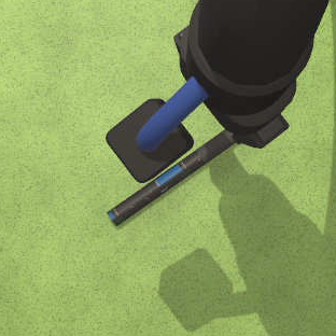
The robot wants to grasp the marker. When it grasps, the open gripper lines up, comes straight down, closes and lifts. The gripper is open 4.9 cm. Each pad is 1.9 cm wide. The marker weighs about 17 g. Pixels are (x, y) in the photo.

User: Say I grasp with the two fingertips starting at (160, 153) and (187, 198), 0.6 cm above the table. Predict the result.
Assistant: It's held firmly, and lifts cleanly.
